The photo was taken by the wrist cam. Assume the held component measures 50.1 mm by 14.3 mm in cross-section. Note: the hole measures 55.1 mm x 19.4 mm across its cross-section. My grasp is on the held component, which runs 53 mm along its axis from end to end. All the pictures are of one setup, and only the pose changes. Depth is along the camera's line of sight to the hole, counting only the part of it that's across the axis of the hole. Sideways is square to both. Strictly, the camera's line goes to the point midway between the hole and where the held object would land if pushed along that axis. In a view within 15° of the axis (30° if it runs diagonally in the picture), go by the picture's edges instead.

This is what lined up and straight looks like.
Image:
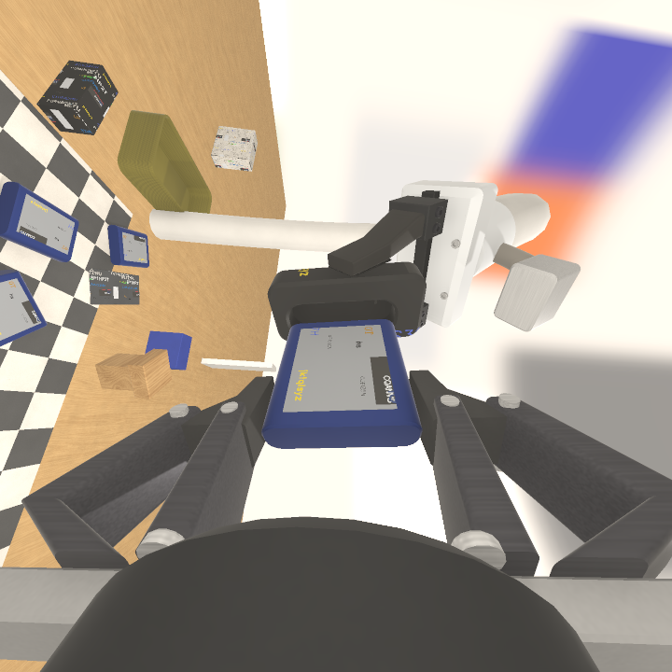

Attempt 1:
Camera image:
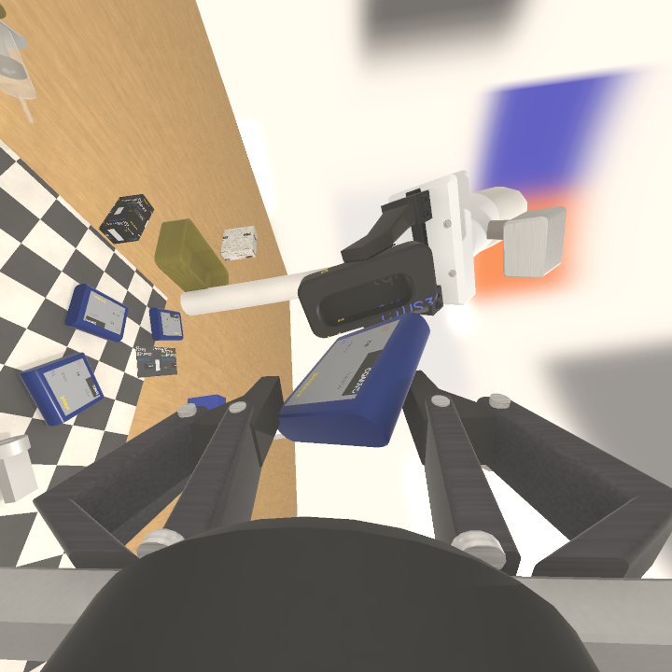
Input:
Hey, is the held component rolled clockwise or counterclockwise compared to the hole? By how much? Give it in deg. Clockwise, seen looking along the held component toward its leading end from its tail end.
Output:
Counterclockwise, 18°
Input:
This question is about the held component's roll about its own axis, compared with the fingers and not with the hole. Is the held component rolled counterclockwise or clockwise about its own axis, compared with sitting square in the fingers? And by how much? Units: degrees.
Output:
Counterclockwise, 33°
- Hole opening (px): (365, 302)
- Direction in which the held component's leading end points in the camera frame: [0.47, -0.55, 0.69]
